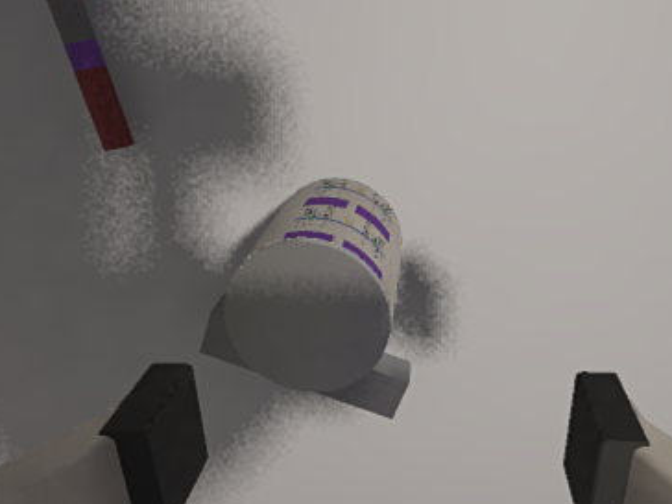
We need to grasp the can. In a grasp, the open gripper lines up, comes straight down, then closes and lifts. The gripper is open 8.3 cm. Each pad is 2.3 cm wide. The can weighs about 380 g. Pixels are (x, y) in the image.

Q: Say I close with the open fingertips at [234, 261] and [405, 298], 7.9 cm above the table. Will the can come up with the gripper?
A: Yes.
